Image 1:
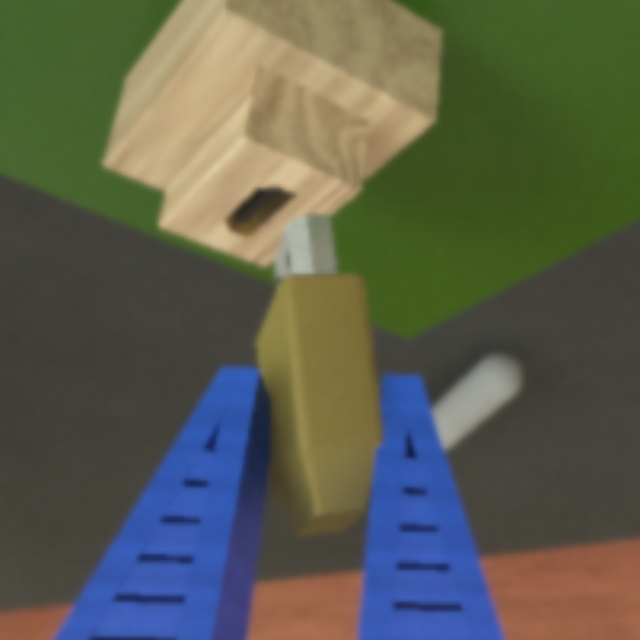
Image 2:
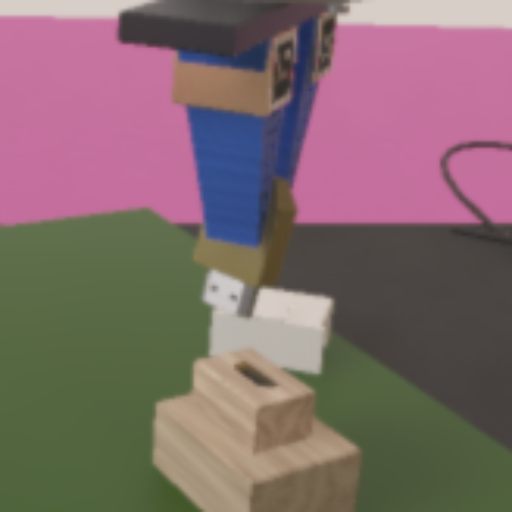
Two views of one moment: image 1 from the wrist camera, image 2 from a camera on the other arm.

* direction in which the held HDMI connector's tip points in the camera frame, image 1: [-0.18, -0.92, 0.34]
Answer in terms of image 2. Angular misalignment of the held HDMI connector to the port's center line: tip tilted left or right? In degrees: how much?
left, 10.8°
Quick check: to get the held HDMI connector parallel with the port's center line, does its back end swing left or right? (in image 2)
left
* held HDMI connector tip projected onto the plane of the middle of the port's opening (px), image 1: (310, 163)
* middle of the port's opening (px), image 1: (256, 210)
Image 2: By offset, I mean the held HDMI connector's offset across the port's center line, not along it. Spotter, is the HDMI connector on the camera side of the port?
No
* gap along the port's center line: 11.6 mm
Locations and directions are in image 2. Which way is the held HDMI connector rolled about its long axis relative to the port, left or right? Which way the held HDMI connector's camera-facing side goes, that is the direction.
right
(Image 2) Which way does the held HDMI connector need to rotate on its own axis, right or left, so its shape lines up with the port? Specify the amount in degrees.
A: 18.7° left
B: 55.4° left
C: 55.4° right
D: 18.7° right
A
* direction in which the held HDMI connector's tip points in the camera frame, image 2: [-0.25, 0.94, 0.24]
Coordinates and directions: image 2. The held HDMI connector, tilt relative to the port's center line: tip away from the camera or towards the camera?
towards
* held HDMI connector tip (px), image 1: (299, 239)
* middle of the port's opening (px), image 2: (254, 375)
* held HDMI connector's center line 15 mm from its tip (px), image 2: (240, 250)
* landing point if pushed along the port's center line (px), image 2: (221, 350)
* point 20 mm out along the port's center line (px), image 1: (233, 339)
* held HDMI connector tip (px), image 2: (224, 308)
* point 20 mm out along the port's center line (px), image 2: (260, 298)
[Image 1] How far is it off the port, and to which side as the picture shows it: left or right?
5.9 mm to the right
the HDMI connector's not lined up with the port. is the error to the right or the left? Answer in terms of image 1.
to the right
